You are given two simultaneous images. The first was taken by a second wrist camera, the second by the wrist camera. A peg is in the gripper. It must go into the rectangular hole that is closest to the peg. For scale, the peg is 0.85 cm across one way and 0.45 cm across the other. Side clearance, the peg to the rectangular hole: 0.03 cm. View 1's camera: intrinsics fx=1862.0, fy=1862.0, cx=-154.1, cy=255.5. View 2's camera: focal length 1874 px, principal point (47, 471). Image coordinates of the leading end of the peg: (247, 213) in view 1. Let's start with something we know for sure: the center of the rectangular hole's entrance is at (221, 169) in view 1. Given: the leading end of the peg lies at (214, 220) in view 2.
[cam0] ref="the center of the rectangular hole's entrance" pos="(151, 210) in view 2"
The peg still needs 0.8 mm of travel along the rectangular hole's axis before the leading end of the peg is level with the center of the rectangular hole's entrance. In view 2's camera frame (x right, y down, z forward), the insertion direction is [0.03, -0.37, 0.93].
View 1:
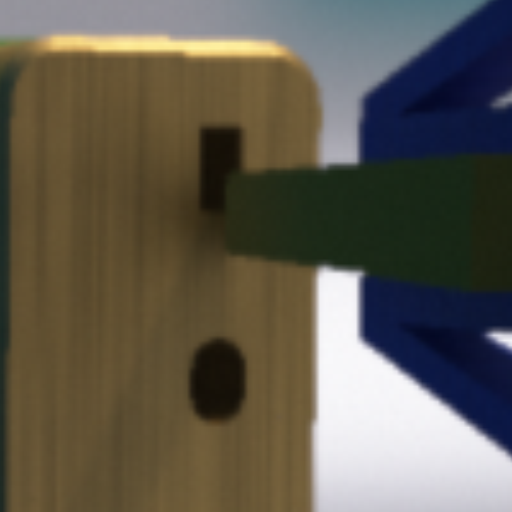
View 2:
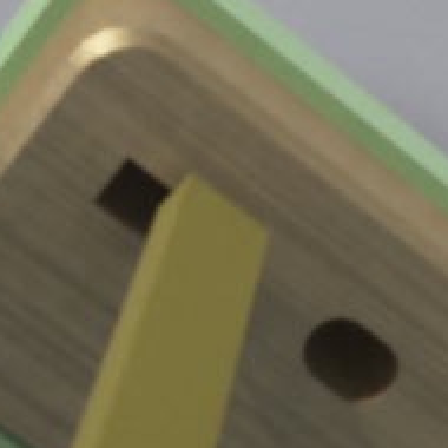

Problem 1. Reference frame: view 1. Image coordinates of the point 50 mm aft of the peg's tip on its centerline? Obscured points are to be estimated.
(372, 218)
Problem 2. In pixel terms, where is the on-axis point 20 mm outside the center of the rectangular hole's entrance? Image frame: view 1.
(319, 168)
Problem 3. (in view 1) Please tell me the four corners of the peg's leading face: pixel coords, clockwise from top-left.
(226, 173), (269, 173), (268, 254), (225, 254)
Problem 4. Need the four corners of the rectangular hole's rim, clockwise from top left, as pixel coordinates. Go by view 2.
(128, 155), (211, 219), (175, 263), (92, 201)
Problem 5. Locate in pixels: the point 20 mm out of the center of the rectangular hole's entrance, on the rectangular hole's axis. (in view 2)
(157, 272)
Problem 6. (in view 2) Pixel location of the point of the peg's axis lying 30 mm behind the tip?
(157, 405)
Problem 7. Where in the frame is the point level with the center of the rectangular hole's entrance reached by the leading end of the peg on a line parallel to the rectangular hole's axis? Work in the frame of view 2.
(213, 218)
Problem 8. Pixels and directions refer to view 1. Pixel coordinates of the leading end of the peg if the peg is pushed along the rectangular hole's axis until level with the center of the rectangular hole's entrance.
(243, 213)
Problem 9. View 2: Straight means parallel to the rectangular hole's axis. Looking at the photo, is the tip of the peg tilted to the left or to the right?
To the right.
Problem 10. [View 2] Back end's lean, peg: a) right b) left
b
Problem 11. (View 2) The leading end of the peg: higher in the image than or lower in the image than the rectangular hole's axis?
lower
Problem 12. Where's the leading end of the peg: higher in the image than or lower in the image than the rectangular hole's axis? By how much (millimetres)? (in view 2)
lower, 0.6 mm
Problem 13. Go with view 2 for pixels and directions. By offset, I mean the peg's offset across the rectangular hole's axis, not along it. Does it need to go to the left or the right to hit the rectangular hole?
left
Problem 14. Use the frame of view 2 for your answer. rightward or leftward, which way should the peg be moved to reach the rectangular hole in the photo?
leftward
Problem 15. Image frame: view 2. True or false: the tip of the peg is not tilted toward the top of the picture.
False
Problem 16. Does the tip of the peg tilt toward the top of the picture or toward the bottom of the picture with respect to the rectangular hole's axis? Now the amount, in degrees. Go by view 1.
0 degrees
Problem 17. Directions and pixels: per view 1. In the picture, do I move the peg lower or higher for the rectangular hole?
Move it higher in the picture.
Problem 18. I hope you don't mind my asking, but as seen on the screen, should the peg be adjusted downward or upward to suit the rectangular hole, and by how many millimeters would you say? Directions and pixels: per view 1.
Upward, 4.6 mm
